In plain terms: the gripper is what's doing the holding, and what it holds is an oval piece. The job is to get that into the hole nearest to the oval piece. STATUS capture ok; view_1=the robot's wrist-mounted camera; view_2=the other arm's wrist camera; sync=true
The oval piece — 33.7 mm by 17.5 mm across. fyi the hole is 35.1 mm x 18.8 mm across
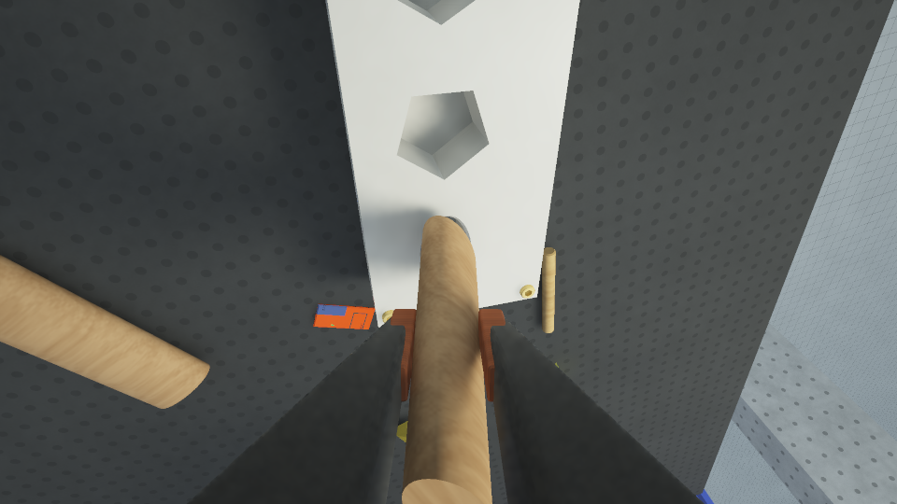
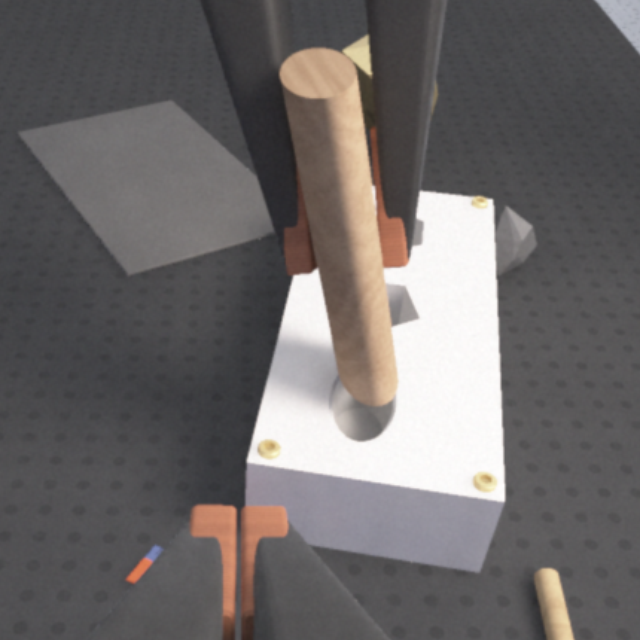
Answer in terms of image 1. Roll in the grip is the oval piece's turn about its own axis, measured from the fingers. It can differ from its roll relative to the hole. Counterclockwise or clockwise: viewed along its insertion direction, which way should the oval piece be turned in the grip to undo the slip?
It should be turned clockwise in the grip.

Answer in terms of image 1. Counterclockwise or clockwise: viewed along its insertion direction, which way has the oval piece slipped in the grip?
It has slipped counterclockwise in the grip.

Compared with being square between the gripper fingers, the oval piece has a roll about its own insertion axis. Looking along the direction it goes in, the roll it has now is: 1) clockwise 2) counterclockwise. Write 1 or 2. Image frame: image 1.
2

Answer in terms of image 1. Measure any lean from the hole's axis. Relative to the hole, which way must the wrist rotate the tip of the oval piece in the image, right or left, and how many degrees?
Left, 14 degrees

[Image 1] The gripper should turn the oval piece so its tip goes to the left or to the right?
So the tip goes to the left.

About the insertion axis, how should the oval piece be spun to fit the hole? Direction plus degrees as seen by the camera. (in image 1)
CW 19°

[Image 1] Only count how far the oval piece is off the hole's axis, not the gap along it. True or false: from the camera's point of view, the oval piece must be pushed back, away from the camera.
True

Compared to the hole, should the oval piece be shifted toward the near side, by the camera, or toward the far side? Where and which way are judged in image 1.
Toward the far side, 6 mm.

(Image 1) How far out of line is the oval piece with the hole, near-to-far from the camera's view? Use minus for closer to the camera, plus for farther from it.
-6 mm
